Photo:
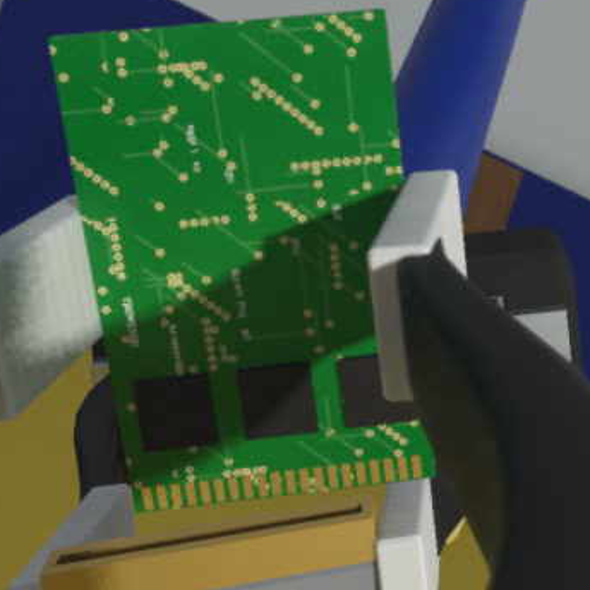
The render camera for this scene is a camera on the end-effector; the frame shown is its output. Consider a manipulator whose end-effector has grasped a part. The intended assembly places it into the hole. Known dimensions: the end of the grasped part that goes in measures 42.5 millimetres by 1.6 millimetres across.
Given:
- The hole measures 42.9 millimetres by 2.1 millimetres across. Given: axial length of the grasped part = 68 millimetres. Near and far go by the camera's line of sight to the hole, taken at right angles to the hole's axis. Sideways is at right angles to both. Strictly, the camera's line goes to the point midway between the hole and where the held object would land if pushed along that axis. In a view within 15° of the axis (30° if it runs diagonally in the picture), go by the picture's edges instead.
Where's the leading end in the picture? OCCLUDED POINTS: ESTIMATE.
(288,492)
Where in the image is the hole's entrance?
(213,533)
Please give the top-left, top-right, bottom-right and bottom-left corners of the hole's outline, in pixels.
(60,555), (362,503), (362,512), (55,565)
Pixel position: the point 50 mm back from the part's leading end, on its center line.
(239,159)
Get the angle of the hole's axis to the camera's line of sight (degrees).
56°
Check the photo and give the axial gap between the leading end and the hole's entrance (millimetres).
5.9 mm
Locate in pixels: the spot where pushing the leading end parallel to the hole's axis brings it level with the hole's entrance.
(293,528)
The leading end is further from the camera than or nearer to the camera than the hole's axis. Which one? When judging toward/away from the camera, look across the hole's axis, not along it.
nearer
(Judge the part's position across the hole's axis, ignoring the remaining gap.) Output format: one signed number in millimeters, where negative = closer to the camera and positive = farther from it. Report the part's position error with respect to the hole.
-4.5
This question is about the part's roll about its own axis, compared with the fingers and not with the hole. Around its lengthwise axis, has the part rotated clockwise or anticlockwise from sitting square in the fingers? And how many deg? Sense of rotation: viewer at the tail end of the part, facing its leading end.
anticlockwise, 6°
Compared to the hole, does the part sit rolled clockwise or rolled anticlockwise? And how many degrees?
clockwise, 5°
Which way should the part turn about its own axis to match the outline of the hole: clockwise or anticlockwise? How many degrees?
anticlockwise, 5°
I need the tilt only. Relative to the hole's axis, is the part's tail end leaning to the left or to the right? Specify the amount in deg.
0°
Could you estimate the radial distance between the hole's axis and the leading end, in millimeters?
11.7 mm
